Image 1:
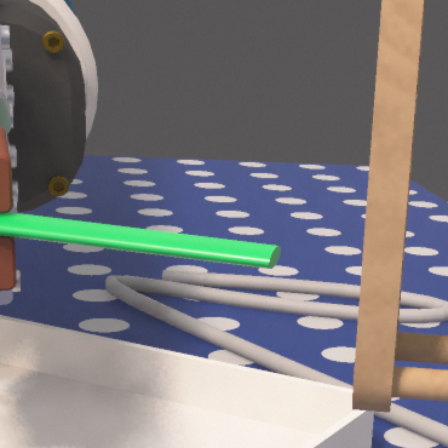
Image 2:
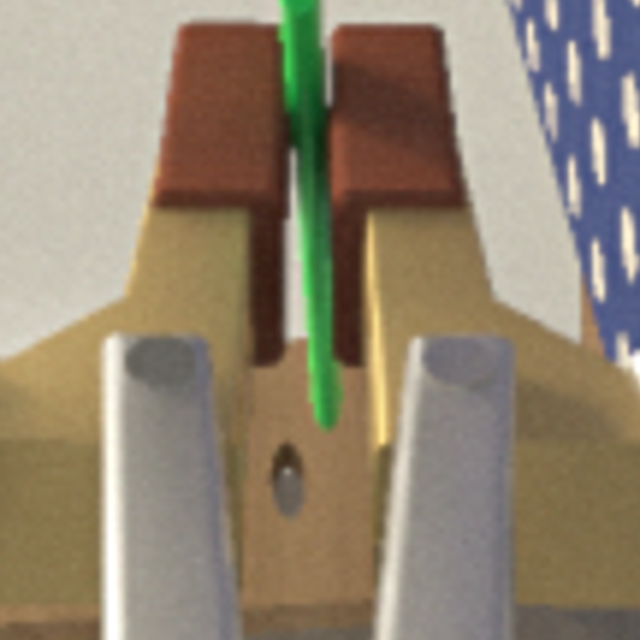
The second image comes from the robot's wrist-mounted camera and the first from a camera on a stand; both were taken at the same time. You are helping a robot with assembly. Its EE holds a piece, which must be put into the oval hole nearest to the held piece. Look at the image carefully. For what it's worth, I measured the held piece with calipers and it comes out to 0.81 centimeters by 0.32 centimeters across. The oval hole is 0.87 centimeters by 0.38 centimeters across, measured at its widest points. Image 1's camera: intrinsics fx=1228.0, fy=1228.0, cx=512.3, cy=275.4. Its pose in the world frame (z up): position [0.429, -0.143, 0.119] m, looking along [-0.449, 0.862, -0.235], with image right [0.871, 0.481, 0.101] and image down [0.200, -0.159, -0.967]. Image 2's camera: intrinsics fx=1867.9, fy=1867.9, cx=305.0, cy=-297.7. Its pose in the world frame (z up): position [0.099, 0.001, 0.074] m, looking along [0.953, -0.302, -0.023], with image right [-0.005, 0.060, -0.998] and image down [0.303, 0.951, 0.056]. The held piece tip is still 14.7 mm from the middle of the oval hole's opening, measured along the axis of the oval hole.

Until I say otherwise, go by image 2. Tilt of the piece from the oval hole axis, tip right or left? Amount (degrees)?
Right, 1°
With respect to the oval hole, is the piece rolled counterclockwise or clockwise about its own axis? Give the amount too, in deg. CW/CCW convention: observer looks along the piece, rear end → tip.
Clockwise, 3°
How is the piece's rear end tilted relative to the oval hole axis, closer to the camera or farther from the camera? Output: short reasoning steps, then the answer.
Tip at (327, 392)
50 mm back along its center line: (310, 141)
If it were straight, that would be at (315, 88)
The difference has a component of 50.9 px closer to the camera
At about 9.5 px/mm, that's 50.9 / 9.5 = 5.4 mm
Its rear end leans asin(5.4 / 50) = 6° that way, so its tip points farther from the camera
Answer: Closer
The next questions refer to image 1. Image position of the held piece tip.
(274, 257)
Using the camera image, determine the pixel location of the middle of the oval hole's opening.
(368, 235)
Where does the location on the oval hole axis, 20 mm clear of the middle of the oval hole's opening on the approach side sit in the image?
(245, 224)
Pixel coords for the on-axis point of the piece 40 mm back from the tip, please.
(32, 227)
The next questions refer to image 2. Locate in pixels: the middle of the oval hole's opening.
(288, 480)
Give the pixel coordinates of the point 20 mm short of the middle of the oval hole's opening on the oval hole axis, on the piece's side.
(281, 382)
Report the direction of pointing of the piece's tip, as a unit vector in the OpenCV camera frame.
[0.04, 0.69, 0.72]
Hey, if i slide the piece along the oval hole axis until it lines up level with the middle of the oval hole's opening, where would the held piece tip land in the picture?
(330, 464)
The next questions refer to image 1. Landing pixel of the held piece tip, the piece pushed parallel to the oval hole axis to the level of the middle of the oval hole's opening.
(365, 265)
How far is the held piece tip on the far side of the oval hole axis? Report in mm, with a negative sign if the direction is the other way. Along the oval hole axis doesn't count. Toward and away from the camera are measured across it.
-0.4
